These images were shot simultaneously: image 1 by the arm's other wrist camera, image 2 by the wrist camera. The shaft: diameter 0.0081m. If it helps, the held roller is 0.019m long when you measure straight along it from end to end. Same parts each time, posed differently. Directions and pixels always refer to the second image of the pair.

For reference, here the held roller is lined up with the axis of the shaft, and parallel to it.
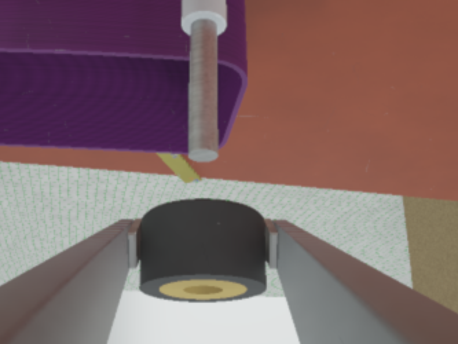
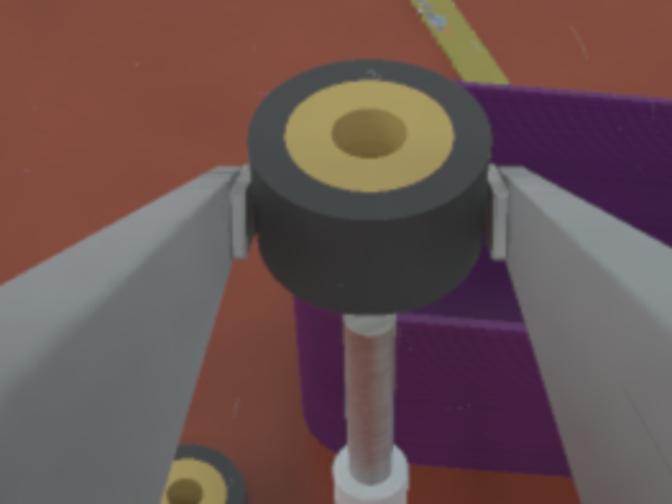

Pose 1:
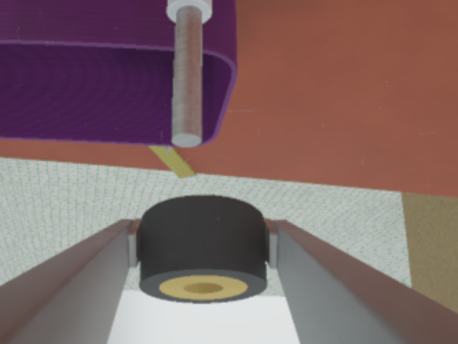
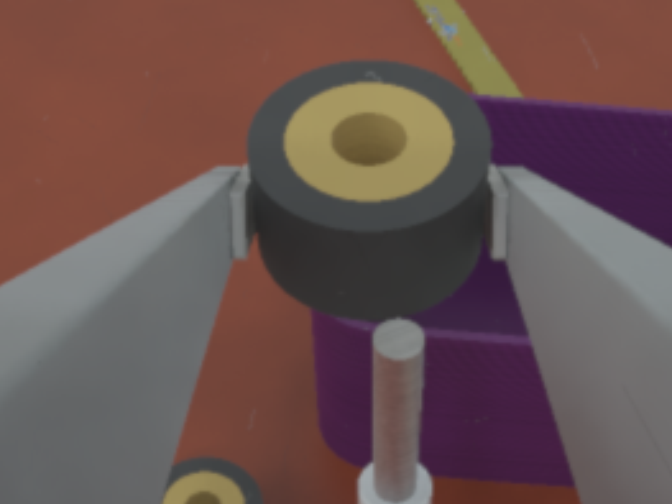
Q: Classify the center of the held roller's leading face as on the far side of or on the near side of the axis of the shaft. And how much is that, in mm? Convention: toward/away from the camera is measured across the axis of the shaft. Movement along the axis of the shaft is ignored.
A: 1.7 mm to the far side
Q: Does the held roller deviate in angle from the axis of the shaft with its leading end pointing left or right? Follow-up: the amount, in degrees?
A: 0.3° right
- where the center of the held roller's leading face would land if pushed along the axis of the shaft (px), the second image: [369, 330]
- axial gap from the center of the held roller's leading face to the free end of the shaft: 21.8 mm

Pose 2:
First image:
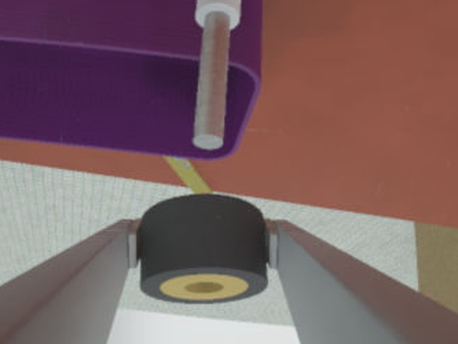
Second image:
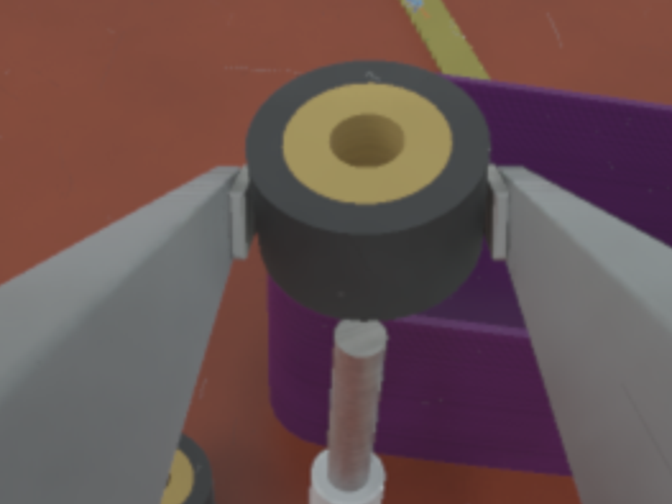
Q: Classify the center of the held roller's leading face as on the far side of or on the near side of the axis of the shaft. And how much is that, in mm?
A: 2.2 mm to the far side
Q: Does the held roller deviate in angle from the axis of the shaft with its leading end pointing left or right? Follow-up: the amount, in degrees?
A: 4.9° right
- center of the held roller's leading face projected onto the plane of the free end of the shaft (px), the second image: [361, 324]
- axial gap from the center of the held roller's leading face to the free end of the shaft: 21.6 mm

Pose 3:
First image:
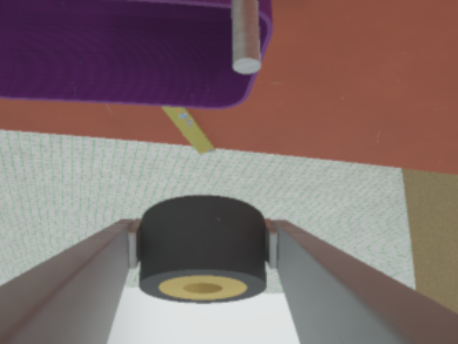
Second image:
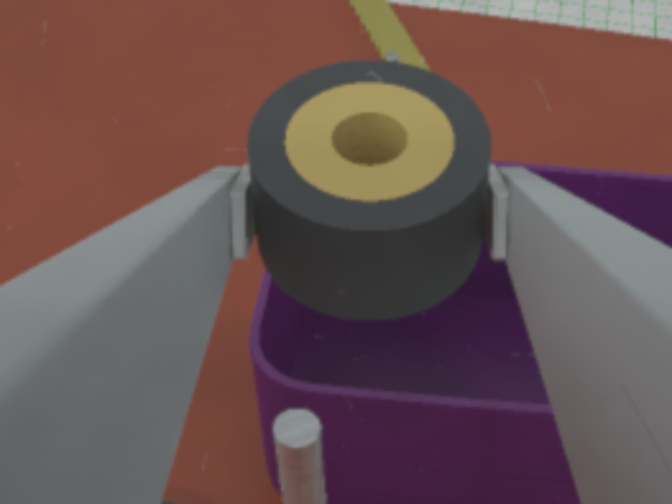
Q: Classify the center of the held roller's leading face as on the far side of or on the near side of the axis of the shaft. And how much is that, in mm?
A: 1.4 mm to the far side
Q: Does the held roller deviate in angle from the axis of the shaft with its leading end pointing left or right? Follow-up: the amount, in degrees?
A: 0.1° left
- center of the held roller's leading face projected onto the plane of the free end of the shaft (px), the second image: [370, 418]
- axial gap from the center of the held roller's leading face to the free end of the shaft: 46.2 mm

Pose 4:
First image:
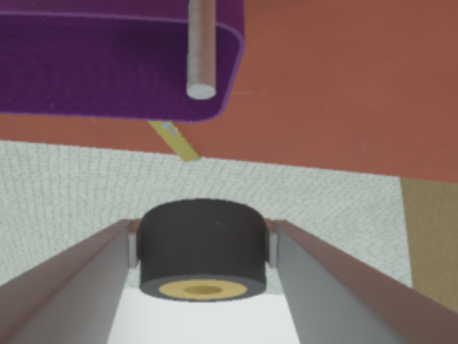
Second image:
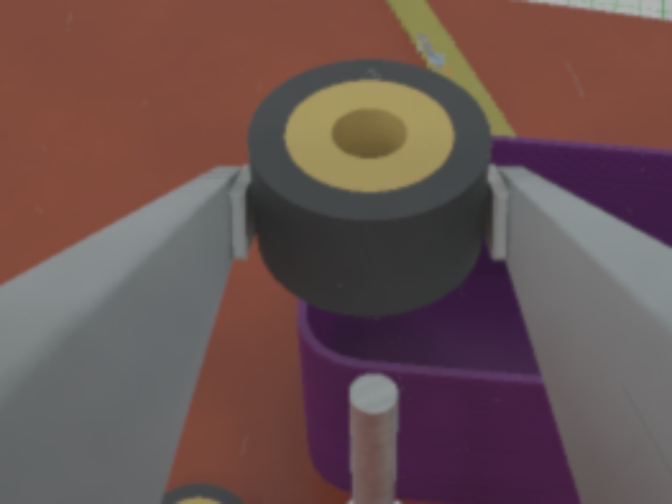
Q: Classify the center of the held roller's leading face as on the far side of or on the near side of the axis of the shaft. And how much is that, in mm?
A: 0.4 mm to the far side
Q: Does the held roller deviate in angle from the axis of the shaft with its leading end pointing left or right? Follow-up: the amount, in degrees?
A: 0.0°
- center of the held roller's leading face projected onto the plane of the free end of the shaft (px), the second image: [369, 391]
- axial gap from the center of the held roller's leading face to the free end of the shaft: 38.4 mm
